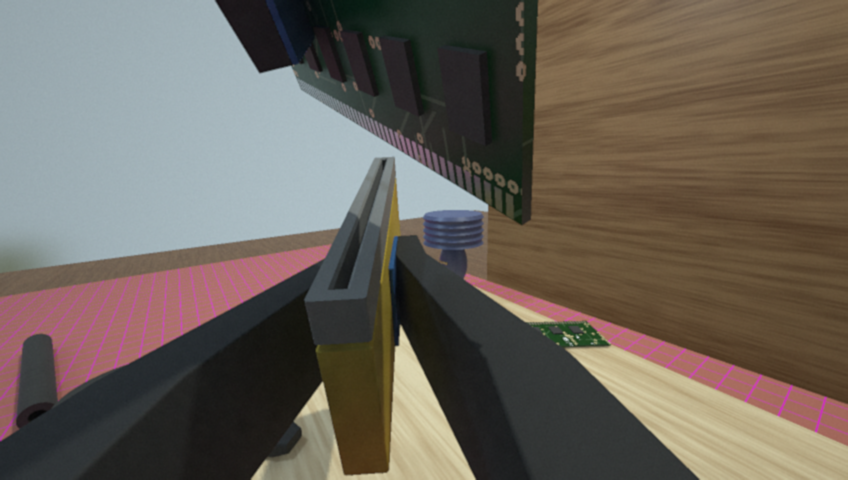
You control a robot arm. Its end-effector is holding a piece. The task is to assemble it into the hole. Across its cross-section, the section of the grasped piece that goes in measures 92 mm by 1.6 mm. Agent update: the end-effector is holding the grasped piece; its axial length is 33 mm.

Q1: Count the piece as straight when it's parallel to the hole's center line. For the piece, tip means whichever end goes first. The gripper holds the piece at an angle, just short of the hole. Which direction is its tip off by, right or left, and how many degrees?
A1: Right, 12 degrees

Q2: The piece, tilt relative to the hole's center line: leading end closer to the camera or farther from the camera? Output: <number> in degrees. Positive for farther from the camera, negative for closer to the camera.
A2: +17

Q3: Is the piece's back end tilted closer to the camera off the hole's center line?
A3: Yes

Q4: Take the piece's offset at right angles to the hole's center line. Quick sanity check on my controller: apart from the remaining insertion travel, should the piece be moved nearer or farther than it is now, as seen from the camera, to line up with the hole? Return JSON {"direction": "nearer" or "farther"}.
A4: {"direction": "farther"}

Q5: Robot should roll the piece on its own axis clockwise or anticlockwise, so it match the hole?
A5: clockwise

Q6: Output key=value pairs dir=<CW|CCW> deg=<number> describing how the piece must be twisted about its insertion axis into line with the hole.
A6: dir=CW deg=29
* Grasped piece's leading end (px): [367, 127]
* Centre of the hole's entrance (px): [372, 191]
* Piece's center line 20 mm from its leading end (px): [333, 22]
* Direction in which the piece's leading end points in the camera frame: [0.19, 0.72, 0.67]
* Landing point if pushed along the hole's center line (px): [375, 200]
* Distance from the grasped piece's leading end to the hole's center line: 8 mm
